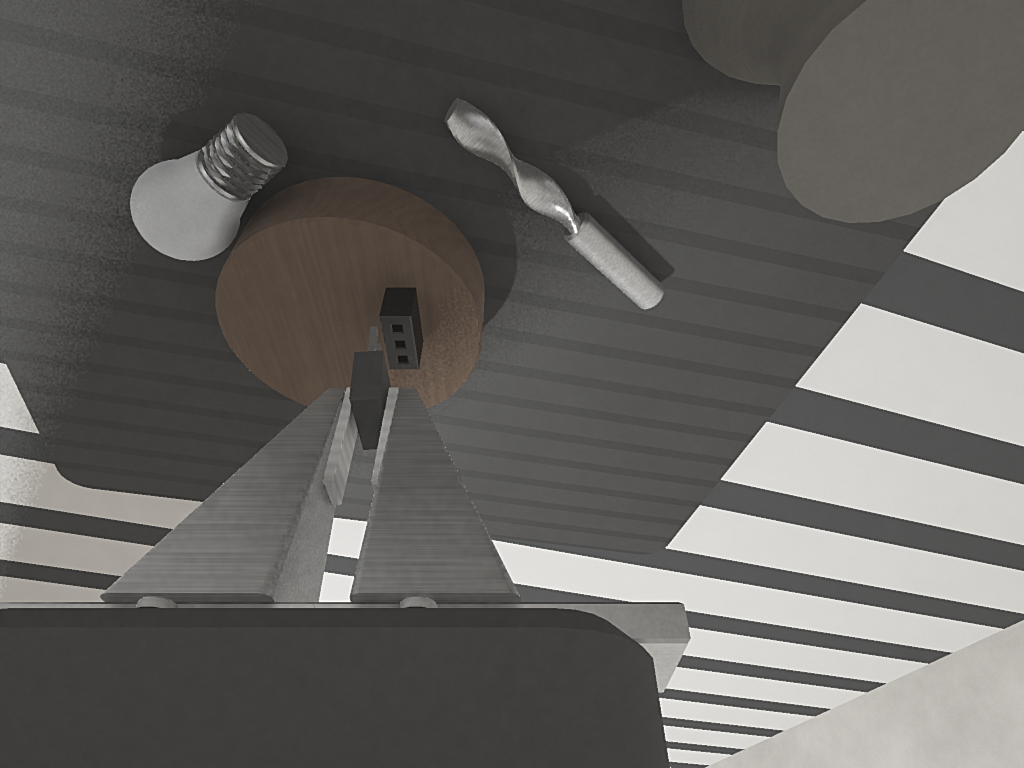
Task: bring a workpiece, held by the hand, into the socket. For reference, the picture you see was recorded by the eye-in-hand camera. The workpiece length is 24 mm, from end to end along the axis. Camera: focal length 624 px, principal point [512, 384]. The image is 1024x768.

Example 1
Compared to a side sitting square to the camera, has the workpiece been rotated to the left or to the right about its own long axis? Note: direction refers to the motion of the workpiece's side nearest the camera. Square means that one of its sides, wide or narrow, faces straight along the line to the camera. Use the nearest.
Left
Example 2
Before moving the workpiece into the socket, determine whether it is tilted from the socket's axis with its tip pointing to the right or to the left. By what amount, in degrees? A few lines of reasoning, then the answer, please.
Tip at [377, 345]
20 mm back along its center line: [372, 410]
If it were straight, that would be at [363, 410]
The difference has a component of 9.2 px to the right
At about 4.89 px/mm, that's 9.2 / 4.89 = 1.9 mm
Its tail end leans asin(1.9 / 20) = 5° that way, so its tip points to the left
Answer: Left, 5°
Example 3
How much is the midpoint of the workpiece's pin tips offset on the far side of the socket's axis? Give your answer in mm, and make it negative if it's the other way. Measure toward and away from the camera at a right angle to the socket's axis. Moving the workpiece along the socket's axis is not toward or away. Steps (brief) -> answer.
Tip at [377, 345], socket at [399, 344]
Gap along the axis ≈ 6.2 mm
Pushed straight in, it lands at [381, 328]
Its miss has a component of 12.4 px nearer to the camera
Scale that way ≈ 3.05 px/mm
Offset = 12.4 / 3.05 = 4.1 mm
Answer: -4.1
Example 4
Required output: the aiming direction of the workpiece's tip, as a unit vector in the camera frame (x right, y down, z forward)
[-0.10, -0.72, 0.69]
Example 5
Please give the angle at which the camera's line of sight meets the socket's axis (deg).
43°
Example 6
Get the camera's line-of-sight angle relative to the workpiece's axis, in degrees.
42°
